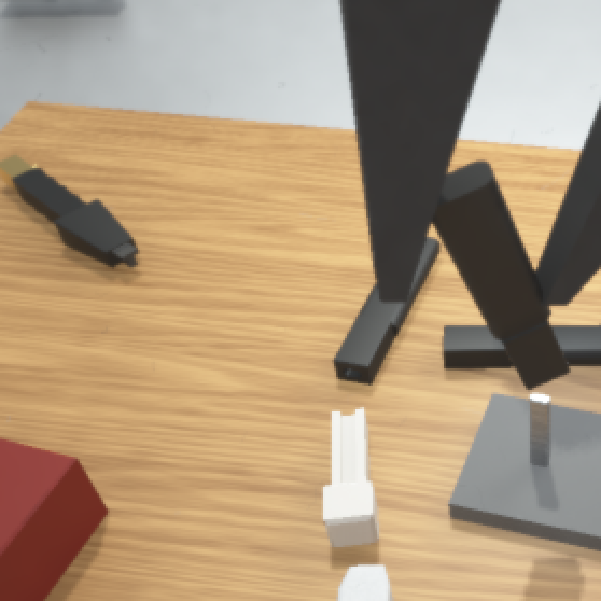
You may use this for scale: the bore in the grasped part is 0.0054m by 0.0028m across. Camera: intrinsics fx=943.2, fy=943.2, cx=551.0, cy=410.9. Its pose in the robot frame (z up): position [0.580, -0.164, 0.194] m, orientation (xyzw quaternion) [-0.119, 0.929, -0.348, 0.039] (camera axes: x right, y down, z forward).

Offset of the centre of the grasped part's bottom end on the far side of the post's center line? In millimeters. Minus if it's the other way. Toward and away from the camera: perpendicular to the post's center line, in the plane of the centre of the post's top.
-3.5
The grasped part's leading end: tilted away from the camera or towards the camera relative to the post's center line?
Away
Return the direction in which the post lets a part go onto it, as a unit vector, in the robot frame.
[0.00, 0.00, -1.00]
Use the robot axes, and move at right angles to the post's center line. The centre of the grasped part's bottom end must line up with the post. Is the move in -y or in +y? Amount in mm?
-y, 3.2 mm
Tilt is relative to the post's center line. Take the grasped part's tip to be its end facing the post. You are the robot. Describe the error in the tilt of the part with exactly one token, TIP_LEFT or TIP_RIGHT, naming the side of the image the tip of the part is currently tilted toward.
TIP_RIGHT
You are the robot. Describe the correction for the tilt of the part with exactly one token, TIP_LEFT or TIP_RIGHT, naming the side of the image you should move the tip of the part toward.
TIP_LEFT
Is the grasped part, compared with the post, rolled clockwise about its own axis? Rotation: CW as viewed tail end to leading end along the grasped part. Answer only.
No
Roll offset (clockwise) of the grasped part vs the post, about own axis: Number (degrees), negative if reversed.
-31.9
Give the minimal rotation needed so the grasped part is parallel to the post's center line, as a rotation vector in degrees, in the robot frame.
[13, -12, 0]
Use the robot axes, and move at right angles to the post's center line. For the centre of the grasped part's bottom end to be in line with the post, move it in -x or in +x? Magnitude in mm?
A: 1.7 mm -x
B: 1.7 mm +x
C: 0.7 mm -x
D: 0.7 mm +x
B
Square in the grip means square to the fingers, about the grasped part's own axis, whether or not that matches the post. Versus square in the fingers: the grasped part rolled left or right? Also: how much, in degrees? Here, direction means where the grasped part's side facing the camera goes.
Right, 3.0 degrees
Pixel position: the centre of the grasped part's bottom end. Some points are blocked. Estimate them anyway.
(543, 368)
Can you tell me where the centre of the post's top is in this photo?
(540, 397)
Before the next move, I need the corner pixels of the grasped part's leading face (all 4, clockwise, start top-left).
(516, 365), (560, 346), (571, 372), (527, 392)
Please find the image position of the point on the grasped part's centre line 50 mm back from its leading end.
(470, 215)
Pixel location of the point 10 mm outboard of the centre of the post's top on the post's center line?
(540, 368)
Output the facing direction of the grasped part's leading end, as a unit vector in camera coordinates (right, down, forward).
[0.25, 0.50, 0.83]
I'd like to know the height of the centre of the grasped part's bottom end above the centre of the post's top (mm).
13.4 mm
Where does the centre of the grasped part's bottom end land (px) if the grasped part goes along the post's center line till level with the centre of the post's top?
(543, 409)
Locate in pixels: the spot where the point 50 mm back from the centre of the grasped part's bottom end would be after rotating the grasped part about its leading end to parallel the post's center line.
(545, 175)
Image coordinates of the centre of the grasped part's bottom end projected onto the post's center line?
(540, 357)
